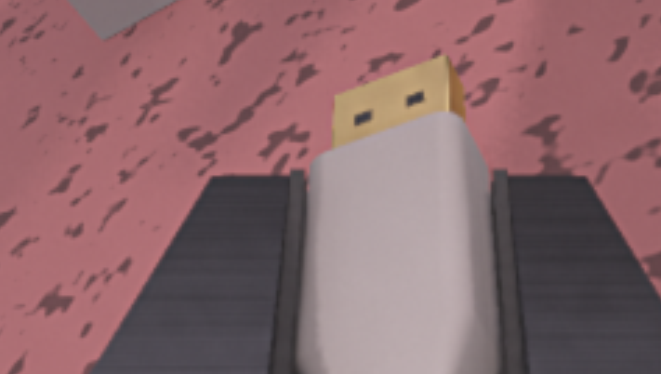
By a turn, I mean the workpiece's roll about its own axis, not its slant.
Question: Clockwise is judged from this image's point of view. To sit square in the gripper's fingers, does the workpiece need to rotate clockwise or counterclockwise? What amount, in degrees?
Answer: 24.1 deg clockwise
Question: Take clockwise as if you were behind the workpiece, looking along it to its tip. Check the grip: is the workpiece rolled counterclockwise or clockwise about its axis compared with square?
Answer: counterclockwise
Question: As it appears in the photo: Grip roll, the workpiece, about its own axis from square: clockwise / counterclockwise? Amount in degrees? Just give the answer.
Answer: 24.1 deg counterclockwise
